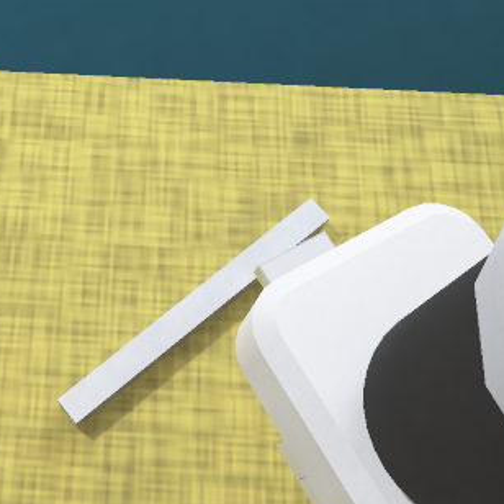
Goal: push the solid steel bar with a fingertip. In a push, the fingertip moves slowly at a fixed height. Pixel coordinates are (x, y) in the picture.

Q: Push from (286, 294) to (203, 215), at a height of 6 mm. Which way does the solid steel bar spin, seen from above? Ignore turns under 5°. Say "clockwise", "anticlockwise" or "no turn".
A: anticlockwise
